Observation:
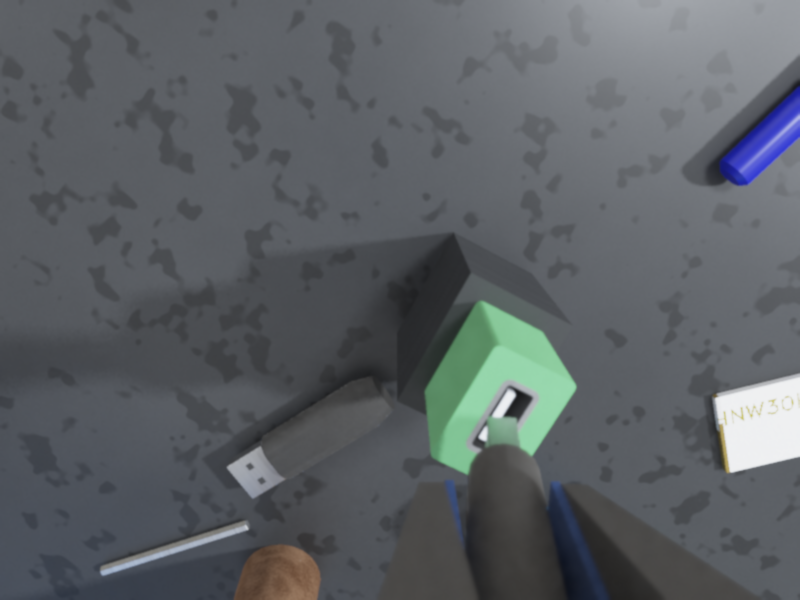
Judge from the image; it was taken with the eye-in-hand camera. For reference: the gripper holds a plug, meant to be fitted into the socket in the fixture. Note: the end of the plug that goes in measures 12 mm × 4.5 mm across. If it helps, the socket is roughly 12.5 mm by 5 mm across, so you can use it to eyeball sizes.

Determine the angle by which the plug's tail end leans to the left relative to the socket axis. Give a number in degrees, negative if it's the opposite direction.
5
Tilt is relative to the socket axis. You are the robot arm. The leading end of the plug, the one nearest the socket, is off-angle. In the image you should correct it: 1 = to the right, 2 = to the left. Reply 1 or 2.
2
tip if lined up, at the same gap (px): (509, 443)
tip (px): (499, 452)
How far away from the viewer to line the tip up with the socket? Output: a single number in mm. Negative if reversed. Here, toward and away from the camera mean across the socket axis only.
-1.0
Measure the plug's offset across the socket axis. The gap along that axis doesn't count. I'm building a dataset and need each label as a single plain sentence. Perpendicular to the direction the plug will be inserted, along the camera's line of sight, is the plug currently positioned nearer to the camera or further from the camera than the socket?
It is positioned further from the camera.
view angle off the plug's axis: 24°
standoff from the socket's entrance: 7.7 mm
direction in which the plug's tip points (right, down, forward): [0.11, -0.20, 0.97]
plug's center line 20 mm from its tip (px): (505, 519)
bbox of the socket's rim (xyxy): [470, 383, 534, 456]
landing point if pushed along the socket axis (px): (492, 429)
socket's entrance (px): (502, 420)
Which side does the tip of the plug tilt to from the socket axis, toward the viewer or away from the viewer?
away
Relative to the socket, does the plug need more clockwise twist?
Yes.
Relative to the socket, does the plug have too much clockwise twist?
No.
